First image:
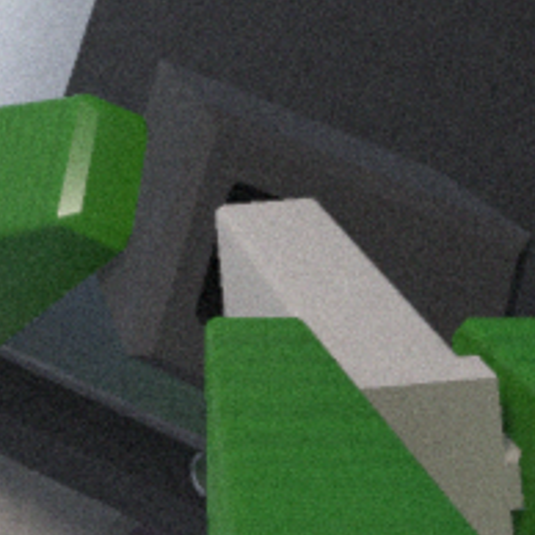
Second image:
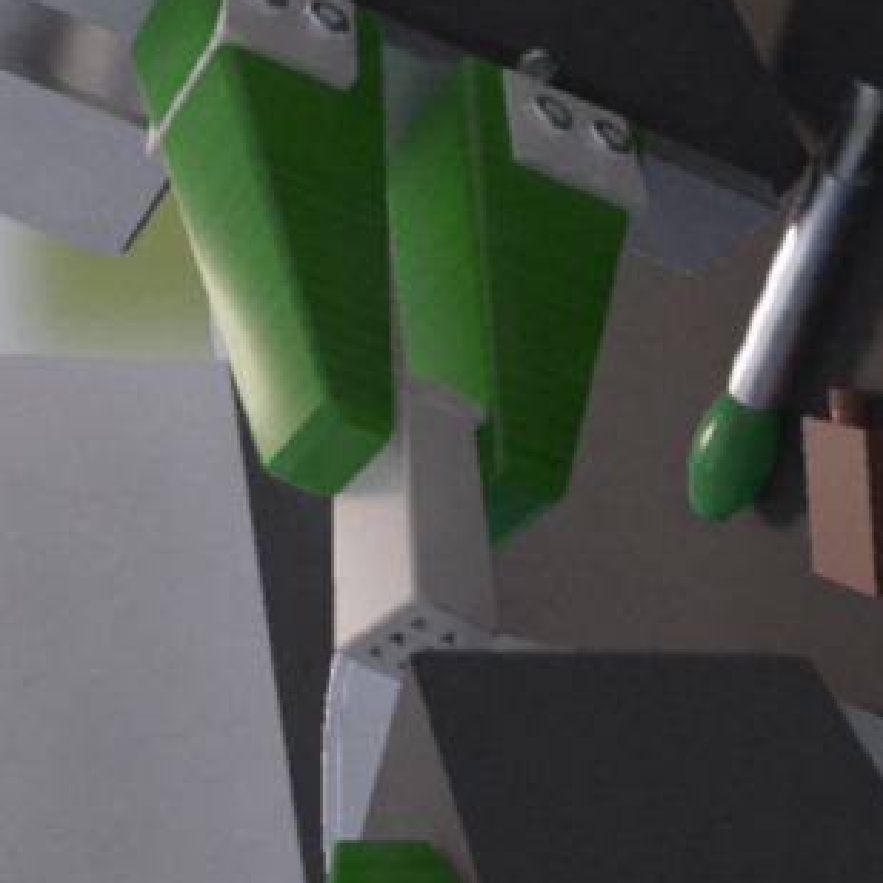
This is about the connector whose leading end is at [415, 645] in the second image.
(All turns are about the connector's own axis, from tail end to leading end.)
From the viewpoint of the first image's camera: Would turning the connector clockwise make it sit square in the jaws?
Yes

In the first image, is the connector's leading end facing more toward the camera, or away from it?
Away

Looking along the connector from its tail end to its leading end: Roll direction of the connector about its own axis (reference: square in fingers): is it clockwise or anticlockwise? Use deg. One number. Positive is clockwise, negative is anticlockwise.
-5.0

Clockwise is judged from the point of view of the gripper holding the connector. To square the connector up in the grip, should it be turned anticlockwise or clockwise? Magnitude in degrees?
Clockwise, 5.0 degrees
